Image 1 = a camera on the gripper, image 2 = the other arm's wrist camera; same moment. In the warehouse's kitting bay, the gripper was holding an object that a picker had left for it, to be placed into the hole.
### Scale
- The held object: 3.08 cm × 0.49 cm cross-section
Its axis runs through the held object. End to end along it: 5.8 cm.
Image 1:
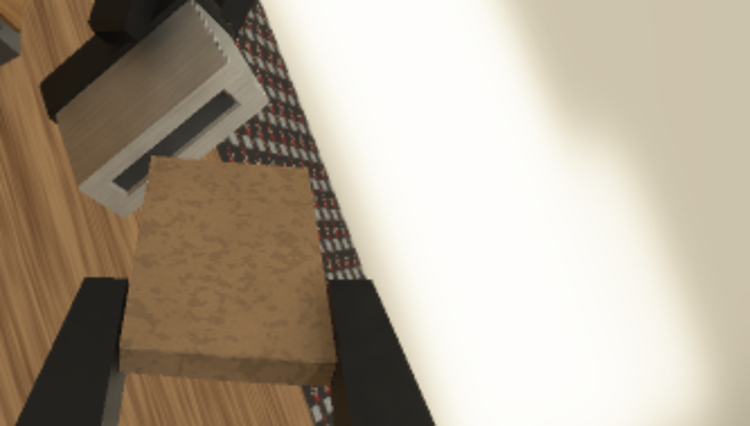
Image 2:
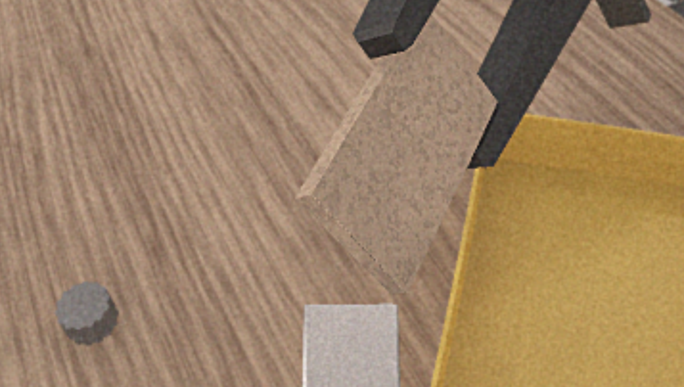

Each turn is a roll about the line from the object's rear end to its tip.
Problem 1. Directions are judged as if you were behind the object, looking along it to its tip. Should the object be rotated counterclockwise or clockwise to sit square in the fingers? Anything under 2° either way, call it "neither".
counterclockwise
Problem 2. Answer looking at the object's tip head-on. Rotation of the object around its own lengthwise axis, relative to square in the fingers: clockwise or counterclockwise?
counterclockwise
